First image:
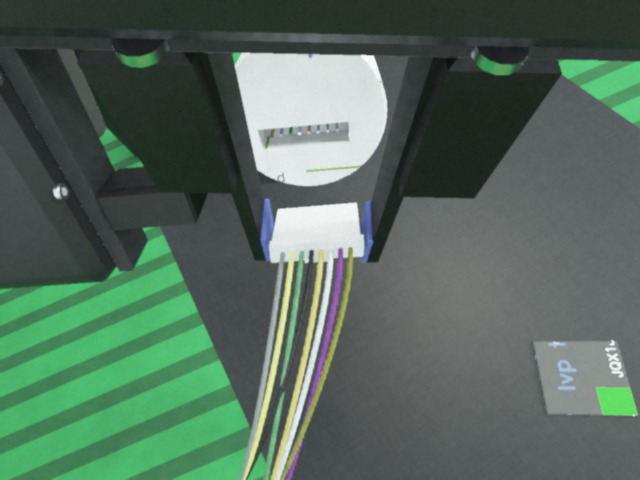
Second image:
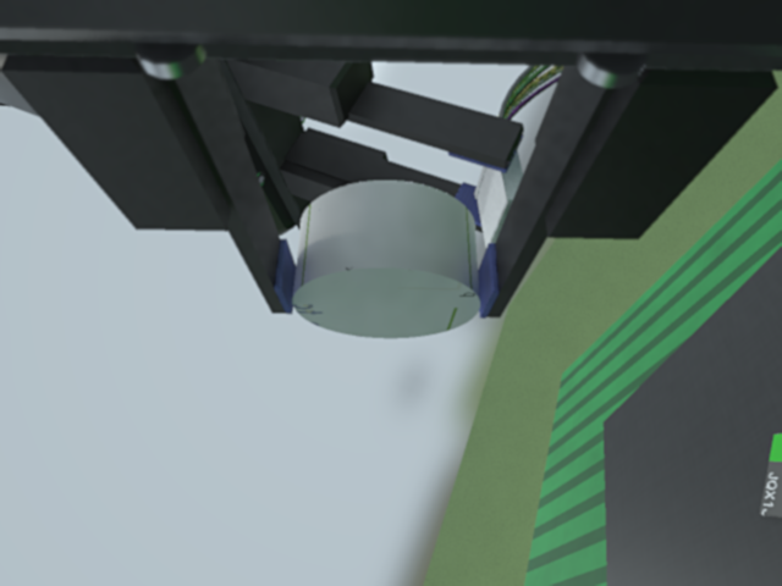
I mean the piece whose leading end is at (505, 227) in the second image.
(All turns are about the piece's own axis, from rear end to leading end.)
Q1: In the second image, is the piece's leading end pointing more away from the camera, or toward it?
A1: toward
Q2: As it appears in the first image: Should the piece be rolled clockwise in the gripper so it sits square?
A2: yes
